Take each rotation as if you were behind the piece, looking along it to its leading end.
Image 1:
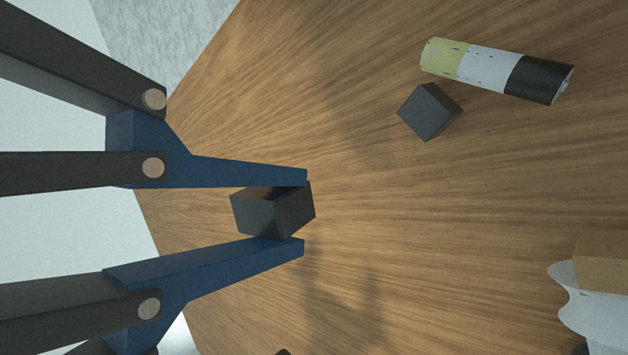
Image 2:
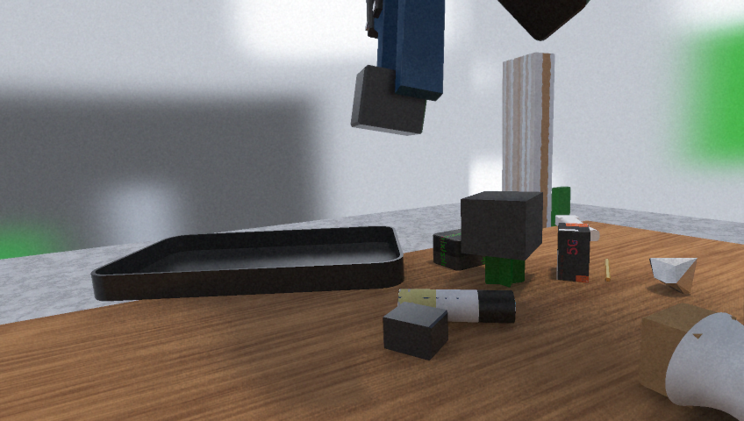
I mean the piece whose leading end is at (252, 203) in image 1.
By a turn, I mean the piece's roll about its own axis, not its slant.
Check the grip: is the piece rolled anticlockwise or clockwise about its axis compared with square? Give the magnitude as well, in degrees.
Anticlockwise, 19°
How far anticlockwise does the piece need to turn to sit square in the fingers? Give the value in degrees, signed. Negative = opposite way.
-19
